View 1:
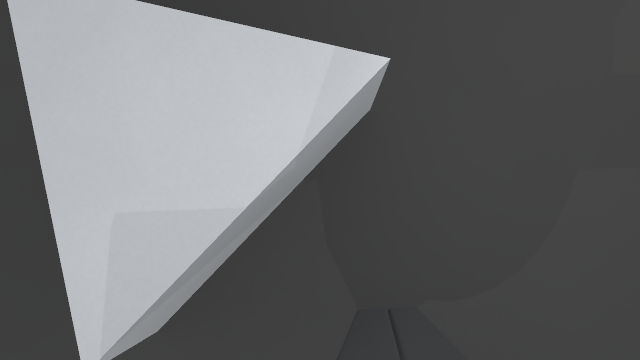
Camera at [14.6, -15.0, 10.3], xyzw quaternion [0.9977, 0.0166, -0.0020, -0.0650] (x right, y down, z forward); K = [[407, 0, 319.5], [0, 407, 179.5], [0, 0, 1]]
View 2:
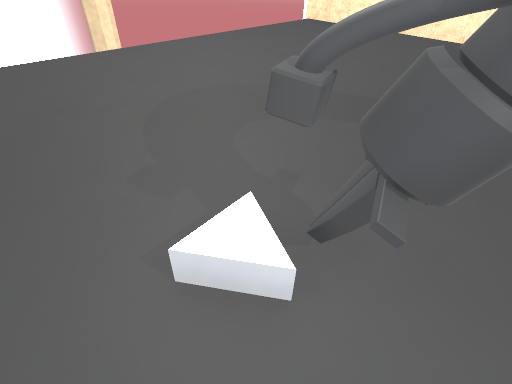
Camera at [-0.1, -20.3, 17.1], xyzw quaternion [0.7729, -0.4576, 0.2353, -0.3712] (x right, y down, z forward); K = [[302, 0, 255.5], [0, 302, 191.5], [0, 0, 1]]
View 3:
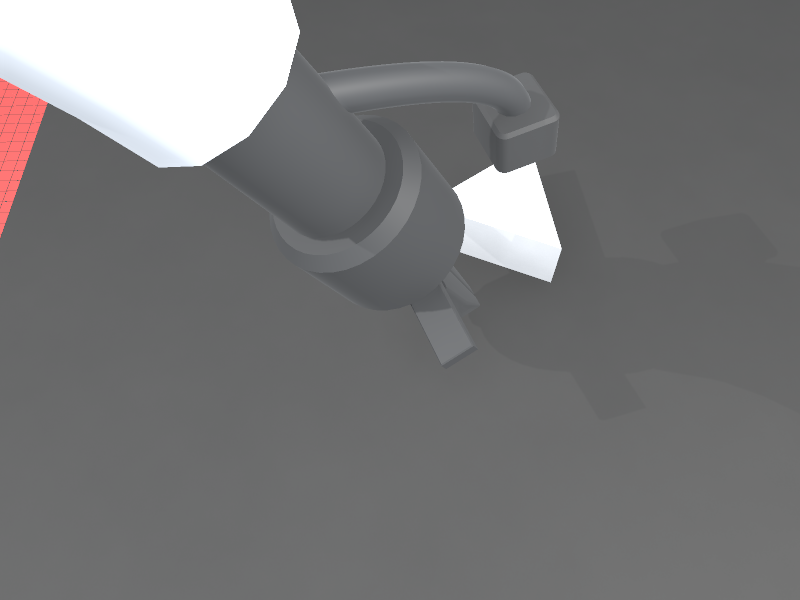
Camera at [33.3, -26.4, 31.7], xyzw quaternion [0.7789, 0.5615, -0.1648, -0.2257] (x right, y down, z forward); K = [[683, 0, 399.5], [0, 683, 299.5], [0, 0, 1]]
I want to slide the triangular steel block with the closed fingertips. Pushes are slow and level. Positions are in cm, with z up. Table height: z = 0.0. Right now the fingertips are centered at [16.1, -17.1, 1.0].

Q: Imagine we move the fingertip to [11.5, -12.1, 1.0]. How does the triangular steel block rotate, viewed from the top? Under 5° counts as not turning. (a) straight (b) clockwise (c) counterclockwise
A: c

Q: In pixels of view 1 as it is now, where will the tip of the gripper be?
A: [196, 105]
